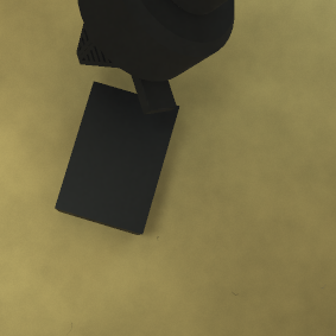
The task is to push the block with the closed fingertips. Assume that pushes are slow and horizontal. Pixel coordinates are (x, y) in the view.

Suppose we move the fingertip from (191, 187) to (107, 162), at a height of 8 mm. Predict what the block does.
It slides along with almost no turn.
